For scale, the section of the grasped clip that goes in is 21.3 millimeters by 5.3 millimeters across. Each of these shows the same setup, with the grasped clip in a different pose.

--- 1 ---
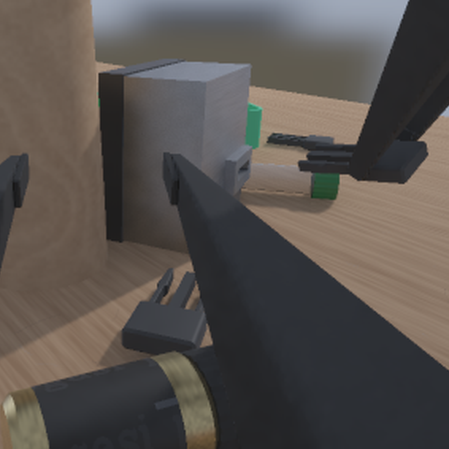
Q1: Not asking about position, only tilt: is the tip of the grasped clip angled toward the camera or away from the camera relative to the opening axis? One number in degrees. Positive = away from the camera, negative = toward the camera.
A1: 25
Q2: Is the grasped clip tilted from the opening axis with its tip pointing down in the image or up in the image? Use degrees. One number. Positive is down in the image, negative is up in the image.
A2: 3
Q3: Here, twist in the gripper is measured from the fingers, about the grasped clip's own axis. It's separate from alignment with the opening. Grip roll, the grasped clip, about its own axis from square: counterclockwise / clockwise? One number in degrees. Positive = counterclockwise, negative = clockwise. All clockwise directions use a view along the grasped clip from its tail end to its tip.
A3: 17
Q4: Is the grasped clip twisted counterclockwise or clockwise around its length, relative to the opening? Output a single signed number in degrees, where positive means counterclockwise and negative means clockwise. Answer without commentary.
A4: 17
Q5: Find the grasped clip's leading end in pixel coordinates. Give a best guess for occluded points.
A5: [308, 157]
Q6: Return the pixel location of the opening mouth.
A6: [243, 169]

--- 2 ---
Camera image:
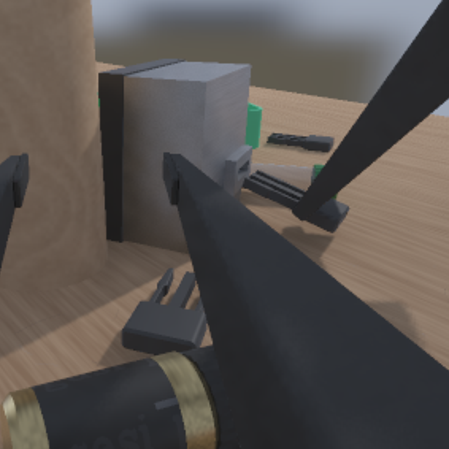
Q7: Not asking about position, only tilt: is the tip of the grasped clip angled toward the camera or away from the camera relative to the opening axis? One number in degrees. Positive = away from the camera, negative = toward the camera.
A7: 3
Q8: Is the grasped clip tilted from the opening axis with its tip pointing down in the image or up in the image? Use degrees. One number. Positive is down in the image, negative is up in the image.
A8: -17
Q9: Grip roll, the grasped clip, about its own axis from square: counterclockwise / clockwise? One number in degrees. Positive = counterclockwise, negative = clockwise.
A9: 8
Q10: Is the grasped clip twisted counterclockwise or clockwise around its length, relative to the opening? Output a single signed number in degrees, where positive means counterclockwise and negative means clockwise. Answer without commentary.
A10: 0
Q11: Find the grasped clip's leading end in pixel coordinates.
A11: [250, 177]
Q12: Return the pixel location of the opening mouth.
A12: [243, 169]

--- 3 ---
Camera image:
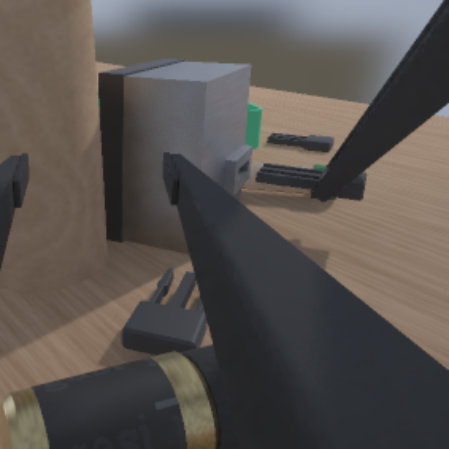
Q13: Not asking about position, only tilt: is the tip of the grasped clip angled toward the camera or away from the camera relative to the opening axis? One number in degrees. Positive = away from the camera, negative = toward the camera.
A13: 0
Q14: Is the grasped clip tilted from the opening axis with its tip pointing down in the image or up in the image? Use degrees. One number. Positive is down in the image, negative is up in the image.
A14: 0
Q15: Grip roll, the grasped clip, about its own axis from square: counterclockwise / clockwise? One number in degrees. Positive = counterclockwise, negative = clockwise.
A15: 0
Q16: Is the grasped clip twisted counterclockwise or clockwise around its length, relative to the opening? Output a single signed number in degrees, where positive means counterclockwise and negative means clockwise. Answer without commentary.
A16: 0
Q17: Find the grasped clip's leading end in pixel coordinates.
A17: [260, 172]
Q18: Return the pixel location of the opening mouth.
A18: [243, 169]

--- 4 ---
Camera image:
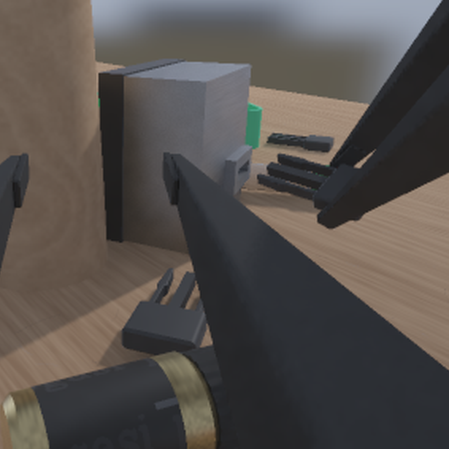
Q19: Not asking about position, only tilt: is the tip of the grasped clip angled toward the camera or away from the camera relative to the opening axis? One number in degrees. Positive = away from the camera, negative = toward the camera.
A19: 20
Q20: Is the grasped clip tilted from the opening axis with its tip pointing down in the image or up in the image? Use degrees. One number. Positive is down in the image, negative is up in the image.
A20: -8
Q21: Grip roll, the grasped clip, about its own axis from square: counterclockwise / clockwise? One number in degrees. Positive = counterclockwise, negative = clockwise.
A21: -2
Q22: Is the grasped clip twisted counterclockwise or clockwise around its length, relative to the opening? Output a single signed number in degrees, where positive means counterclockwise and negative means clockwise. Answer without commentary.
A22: 26
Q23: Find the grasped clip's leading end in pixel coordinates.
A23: [268, 168]
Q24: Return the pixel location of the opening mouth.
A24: [243, 169]

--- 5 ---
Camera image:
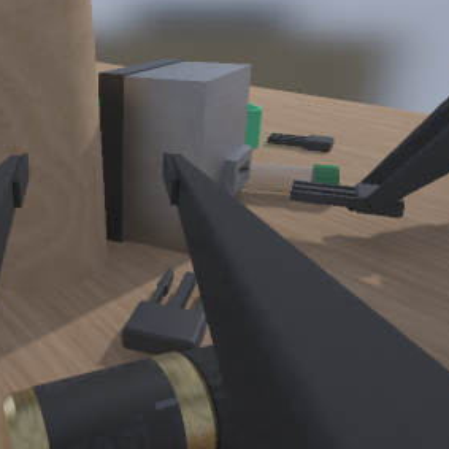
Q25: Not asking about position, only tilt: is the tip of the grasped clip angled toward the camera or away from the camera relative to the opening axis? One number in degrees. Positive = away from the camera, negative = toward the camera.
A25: -5
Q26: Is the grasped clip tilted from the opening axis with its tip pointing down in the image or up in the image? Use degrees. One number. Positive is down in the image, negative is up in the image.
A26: 2
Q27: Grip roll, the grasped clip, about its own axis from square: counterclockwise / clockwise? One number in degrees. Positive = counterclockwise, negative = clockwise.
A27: 22
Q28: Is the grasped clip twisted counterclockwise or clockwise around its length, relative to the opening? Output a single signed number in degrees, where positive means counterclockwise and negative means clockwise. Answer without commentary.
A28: 0
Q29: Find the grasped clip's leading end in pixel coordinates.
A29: [291, 189]
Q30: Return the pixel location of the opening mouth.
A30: [243, 169]

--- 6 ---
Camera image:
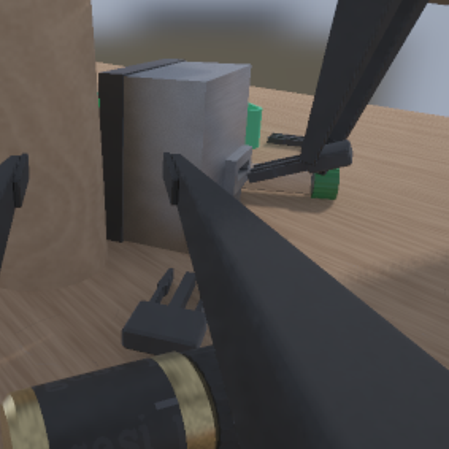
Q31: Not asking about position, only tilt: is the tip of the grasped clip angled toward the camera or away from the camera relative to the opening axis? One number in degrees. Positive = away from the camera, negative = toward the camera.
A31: 3
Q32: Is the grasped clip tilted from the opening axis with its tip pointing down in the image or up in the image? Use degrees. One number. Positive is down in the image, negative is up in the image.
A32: 20
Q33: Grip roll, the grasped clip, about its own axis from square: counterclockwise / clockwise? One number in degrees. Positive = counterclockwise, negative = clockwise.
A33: 26
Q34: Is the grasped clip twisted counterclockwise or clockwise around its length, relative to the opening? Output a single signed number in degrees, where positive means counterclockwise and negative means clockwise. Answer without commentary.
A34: 0
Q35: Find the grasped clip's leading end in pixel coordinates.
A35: [251, 173]
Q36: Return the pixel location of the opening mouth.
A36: [243, 169]

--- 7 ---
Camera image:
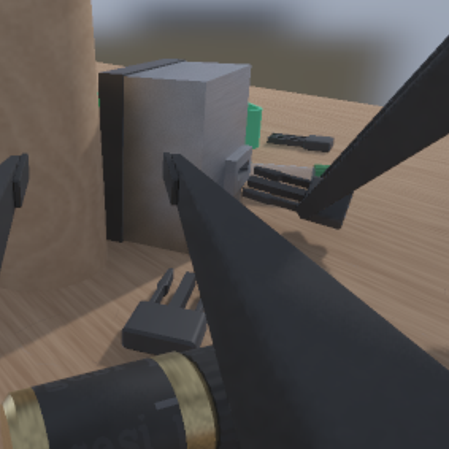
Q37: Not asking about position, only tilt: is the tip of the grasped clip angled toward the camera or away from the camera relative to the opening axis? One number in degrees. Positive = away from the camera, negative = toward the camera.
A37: 1
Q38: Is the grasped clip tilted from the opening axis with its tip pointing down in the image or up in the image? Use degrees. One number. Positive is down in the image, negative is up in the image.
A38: -7
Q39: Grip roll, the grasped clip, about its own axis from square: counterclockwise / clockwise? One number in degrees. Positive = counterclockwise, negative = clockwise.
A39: 27
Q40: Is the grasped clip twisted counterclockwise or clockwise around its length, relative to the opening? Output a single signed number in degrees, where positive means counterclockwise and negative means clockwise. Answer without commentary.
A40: 29
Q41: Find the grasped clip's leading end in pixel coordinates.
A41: [248, 180]
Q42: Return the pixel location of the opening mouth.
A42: [243, 169]

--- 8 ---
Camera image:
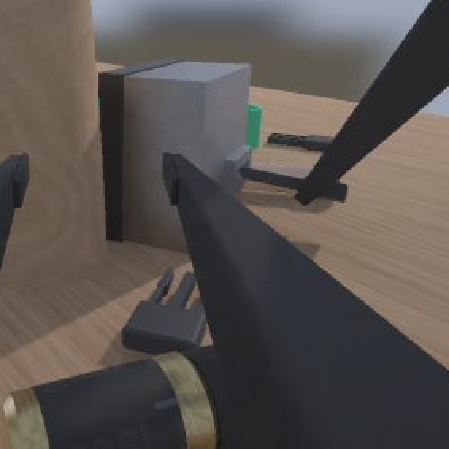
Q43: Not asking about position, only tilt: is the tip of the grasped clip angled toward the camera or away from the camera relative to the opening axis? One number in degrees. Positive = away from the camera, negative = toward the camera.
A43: -1
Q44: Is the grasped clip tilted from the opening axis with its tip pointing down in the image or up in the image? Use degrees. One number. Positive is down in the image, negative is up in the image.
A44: -4
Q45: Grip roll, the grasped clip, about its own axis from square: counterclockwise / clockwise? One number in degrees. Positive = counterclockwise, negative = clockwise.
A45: -18
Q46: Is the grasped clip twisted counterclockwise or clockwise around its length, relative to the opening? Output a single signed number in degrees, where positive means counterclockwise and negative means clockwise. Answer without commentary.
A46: -21
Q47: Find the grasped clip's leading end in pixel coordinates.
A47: [244, 173]
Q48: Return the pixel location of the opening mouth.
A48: [243, 169]
